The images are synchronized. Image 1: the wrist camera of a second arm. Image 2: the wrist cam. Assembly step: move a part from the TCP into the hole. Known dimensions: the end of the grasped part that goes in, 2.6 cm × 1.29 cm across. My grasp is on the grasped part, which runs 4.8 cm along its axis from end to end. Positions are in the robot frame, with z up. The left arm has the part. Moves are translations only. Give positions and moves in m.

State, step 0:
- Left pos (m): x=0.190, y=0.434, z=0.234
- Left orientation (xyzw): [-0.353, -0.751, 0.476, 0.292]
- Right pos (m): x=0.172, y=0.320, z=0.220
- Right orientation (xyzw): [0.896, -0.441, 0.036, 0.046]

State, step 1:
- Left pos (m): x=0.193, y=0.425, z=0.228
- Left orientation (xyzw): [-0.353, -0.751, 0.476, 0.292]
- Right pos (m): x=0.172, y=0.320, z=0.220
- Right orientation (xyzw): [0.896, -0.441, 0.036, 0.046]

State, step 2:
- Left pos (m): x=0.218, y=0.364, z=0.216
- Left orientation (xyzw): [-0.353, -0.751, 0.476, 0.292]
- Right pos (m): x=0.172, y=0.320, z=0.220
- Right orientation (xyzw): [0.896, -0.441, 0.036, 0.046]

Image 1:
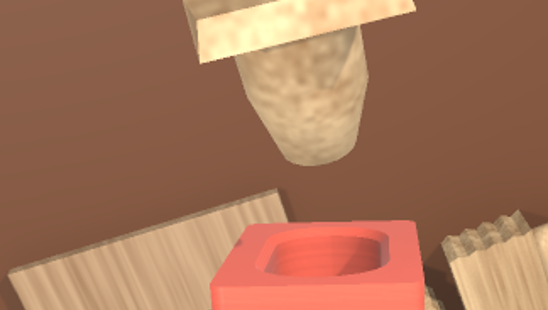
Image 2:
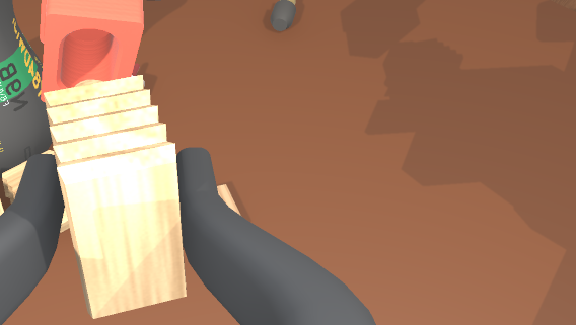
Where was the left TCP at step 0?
x=0.190, y=0.434, z=0.234
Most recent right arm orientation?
[0.896, -0.441, 0.036, 0.046]
